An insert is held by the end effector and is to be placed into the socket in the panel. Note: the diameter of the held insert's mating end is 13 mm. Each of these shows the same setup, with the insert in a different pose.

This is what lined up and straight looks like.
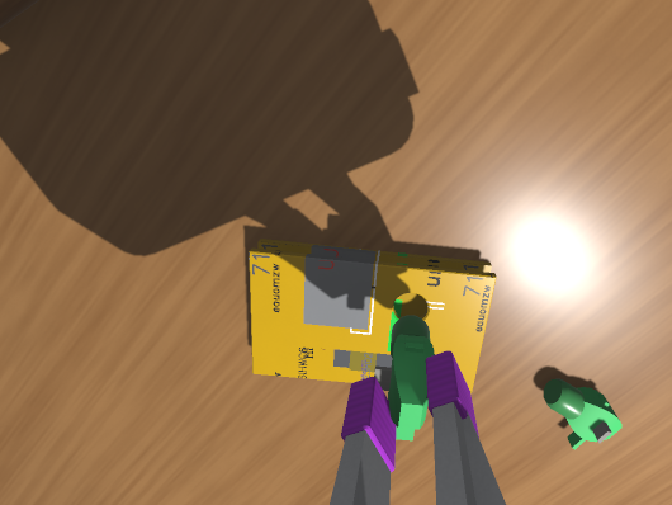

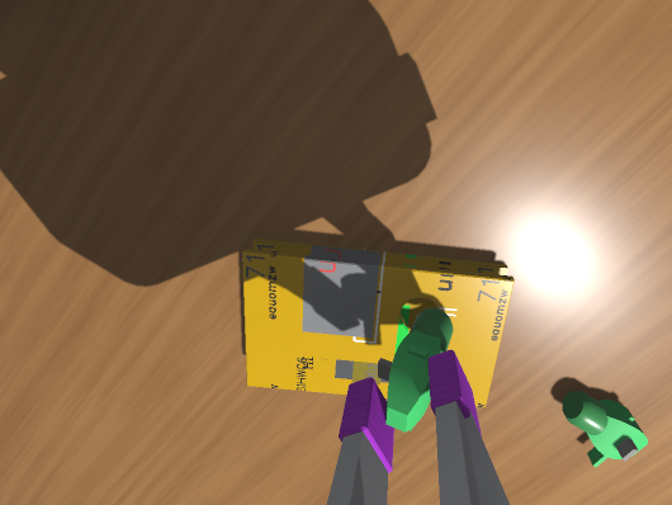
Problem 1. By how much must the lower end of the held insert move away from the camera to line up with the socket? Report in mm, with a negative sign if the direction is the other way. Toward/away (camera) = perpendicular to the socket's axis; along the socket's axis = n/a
-0.6

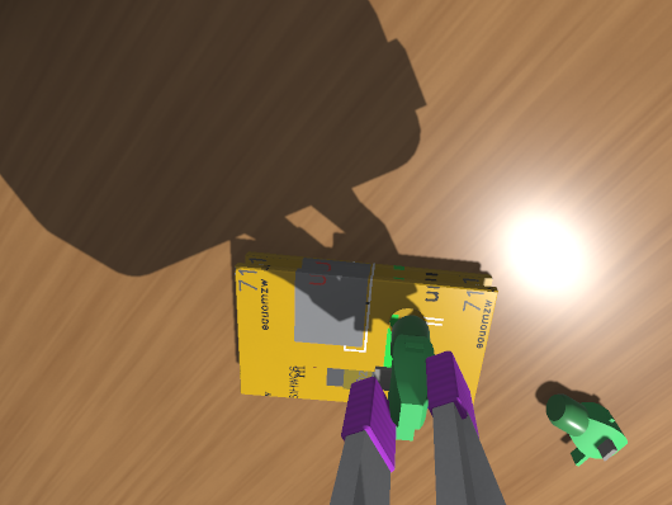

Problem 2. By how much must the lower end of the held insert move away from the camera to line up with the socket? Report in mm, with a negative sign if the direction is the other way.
+1.3
